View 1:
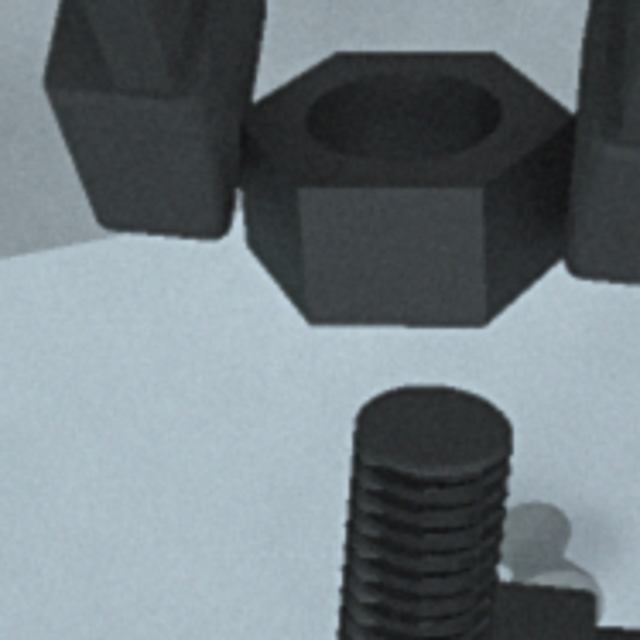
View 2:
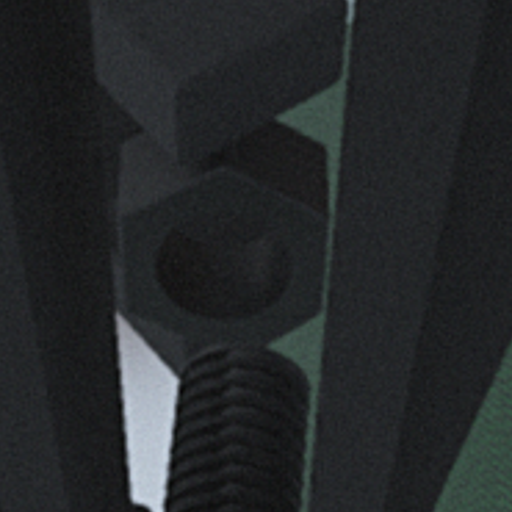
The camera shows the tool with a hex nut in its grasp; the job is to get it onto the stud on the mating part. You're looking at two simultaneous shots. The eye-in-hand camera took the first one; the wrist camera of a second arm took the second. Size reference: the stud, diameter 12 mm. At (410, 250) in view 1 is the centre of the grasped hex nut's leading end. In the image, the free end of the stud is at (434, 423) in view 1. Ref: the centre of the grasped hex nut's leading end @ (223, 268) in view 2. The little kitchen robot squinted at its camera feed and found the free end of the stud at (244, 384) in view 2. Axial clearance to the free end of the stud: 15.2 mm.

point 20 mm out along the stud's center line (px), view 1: (458, 170)
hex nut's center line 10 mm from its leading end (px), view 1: (403, 117)
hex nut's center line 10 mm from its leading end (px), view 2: (223, 195)
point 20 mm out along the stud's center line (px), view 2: (261, 209)
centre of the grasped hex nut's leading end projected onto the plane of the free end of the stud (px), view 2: (209, 400)
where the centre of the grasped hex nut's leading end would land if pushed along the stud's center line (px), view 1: (393, 442)
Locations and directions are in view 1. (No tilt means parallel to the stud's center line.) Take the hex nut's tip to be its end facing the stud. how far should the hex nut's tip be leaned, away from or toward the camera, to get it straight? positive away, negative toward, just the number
-5°
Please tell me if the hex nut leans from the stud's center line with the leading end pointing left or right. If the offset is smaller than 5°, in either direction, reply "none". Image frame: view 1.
right
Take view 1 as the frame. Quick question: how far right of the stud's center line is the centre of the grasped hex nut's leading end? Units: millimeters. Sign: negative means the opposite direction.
-3
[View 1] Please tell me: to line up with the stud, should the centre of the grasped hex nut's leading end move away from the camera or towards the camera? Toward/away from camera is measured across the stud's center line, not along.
away
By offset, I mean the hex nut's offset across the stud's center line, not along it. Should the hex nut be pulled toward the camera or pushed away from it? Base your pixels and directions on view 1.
pushed
